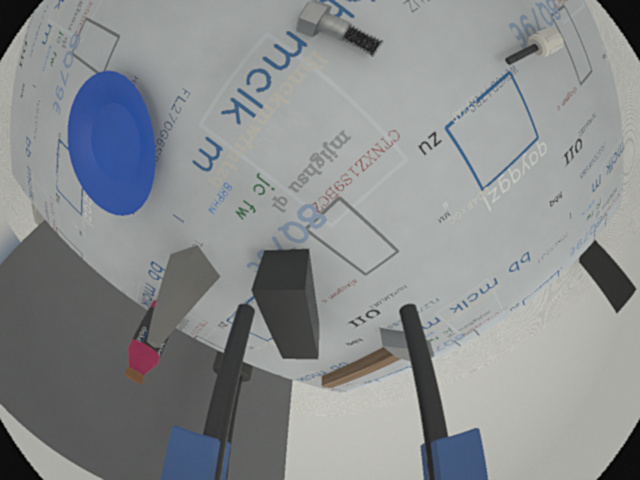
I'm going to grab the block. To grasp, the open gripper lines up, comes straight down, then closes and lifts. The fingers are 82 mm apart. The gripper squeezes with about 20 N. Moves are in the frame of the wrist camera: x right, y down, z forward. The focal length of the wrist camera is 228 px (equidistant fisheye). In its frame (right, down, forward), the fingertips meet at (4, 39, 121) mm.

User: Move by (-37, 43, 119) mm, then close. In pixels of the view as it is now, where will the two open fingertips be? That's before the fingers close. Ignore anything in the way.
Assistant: (254, 312) and (326, 315)

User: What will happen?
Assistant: It's held firmly, and lifts cleanly.

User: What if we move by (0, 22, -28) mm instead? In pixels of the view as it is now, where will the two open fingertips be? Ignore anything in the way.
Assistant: (242, 365) and (412, 366)

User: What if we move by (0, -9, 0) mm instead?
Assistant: (254, 293) and (400, 293)

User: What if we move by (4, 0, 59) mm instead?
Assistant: (279, 288) and (379, 288)

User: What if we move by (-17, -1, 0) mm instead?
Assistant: (228, 306) and (370, 309)

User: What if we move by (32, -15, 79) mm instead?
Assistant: (314, 268) and (403, 266)

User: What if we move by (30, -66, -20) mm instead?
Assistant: (305, 181) and (464, 188)

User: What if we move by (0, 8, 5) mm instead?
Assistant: (258, 318) and (395, 318)

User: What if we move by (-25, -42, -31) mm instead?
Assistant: (183, 234) and (369, 233)
